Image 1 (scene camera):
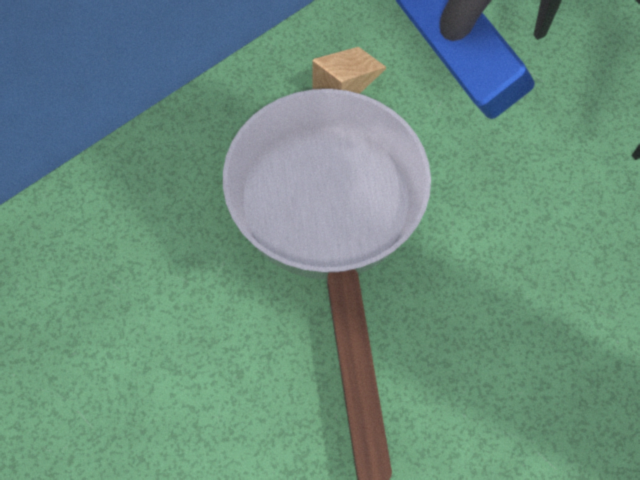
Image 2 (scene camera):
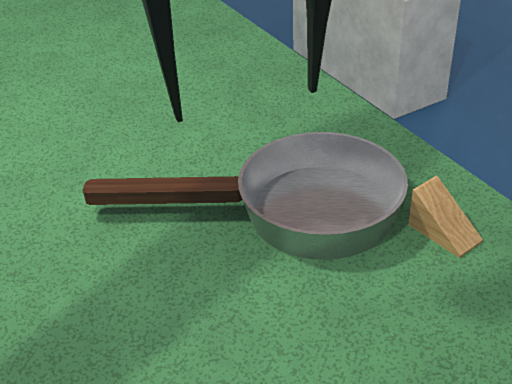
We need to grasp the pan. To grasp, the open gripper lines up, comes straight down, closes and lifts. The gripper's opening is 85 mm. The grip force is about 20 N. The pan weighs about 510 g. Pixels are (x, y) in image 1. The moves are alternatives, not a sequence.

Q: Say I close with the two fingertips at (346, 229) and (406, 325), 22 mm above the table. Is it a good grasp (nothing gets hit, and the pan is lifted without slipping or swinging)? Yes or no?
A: No

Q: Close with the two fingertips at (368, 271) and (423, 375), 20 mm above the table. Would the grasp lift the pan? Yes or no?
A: No
